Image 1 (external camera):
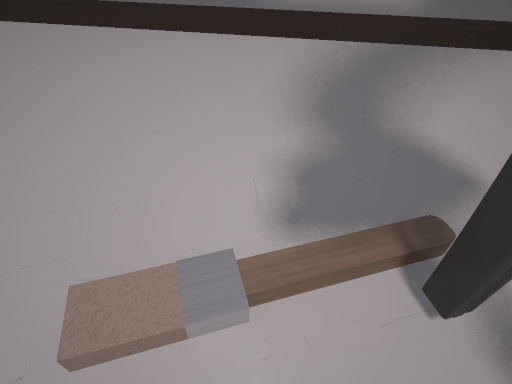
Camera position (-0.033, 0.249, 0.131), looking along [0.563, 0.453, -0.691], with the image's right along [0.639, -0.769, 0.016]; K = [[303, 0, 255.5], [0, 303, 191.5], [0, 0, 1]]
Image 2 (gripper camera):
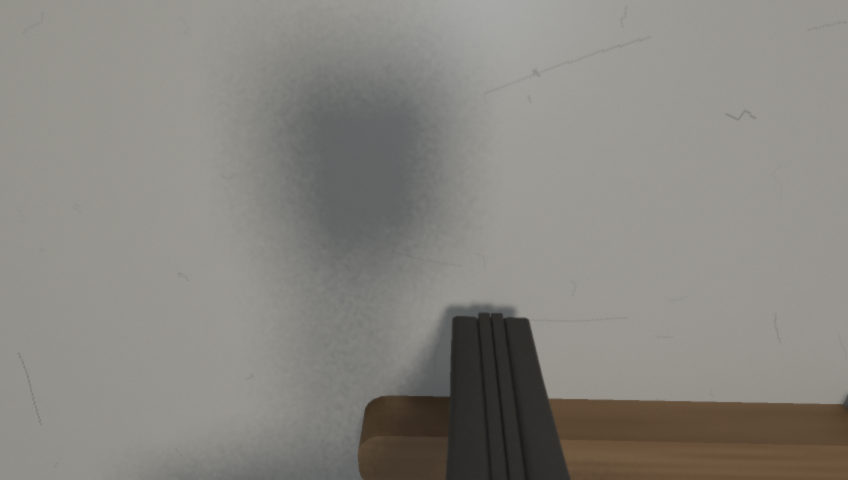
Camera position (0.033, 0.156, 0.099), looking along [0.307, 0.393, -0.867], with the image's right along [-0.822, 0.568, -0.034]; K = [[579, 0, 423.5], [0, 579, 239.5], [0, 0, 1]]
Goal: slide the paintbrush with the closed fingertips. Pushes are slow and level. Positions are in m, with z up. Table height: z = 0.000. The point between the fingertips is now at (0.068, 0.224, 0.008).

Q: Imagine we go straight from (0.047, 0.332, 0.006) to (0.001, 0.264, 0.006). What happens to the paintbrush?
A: It slides, and turns counterclockwise by about 30° (seen from above).
